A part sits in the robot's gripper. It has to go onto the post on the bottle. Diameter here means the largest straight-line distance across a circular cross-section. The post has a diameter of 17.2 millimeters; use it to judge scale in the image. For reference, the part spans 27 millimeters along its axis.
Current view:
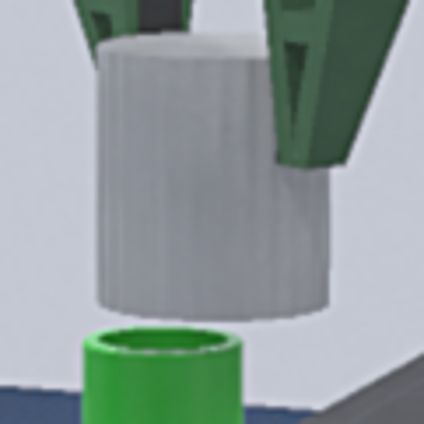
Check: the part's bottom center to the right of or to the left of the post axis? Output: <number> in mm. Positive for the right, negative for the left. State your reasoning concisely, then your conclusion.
Bottom at [212, 302], post at [162, 339]
Gap along the axis ≈ 5.2 mm
Pushed straight on, it lands at [212, 351]
Its miss has a component of 49.8 px to the right
Scale that way ≈ 9.56 px/mm
Offset = 49.8 / 9.56 = 5.2 mm
=> +5.2
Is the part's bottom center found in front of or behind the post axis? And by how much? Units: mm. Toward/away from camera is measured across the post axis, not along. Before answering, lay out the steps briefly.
Bottom at [212, 302], post at [162, 339]
Gap along the axis ≈ 5.2 mm
Pushed straight on, it lands at [212, 351]
Its miss has a component of 12.0 px toward the viewer
Scale that way ≈ 1.74 px/mm
Offset = 12.0 / 1.74 = 6.9 mm
=> In front, 6.9 mm
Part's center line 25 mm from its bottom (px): [214, 62]
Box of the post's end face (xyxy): [82, 324, 243, 354]
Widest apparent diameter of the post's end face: 161 px
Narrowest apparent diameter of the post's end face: 29 px
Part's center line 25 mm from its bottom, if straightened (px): [213, 62]
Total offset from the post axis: 8.7 mm
